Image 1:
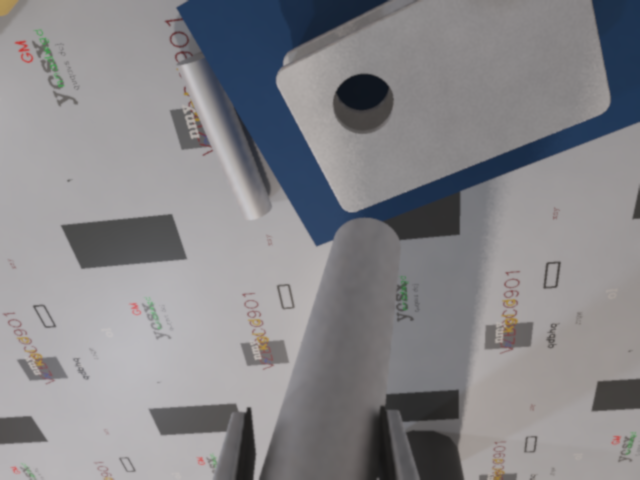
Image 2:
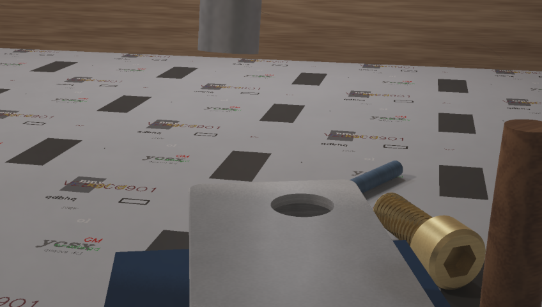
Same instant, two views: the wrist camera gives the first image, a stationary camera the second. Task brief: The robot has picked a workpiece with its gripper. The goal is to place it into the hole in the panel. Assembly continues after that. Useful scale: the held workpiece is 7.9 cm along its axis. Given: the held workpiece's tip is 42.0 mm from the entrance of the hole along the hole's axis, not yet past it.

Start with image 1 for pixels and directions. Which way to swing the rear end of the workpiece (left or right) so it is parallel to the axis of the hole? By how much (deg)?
right, 8°
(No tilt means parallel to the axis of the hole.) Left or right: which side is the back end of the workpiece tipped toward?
Left
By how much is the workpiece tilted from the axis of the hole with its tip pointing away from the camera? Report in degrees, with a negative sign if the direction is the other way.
2
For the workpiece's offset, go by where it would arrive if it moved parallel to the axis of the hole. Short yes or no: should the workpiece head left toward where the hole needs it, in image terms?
No
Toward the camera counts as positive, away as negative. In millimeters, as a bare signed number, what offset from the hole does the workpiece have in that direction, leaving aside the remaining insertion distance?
-21.7
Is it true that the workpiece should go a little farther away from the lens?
No
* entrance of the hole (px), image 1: (363, 104)
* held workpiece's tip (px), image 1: (366, 247)
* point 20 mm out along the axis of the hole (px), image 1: (365, 129)
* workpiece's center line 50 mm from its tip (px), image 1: (333, 410)
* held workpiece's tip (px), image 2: (228, 51)
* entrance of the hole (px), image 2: (302, 204)
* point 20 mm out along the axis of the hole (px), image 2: (303, 136)
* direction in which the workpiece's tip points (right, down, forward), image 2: [-0.06, 0.98, 0.18]
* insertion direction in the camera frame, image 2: [0.00, 0.96, 0.30]
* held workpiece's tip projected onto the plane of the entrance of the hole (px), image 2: (230, 195)
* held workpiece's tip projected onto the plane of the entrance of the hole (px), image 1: (362, 173)
